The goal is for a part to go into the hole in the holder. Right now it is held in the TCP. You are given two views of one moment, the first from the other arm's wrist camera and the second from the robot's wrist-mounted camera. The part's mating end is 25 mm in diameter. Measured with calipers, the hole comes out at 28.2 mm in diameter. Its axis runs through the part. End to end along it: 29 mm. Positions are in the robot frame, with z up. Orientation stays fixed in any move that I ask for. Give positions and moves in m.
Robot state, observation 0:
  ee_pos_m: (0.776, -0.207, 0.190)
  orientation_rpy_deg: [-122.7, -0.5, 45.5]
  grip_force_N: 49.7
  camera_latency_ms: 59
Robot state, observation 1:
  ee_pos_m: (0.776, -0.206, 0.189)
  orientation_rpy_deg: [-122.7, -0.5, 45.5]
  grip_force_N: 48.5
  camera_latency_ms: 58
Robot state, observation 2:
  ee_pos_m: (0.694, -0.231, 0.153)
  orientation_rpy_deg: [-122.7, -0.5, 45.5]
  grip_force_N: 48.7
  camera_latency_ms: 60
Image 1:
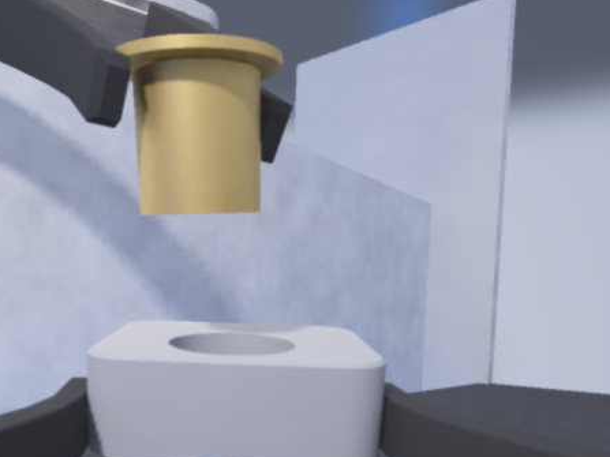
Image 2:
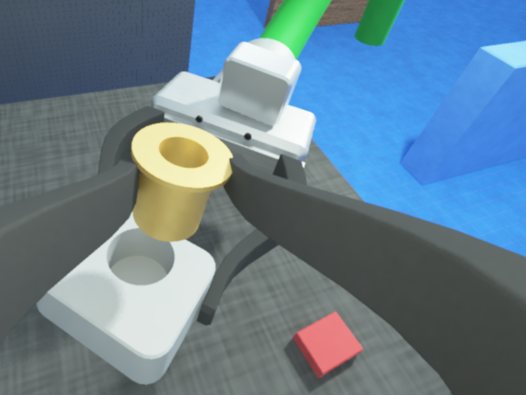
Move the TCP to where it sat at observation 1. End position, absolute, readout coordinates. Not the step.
(0.776, -0.206, 0.189)
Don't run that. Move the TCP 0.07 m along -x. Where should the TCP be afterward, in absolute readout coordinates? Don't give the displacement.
(0.624, -0.231, 0.153)
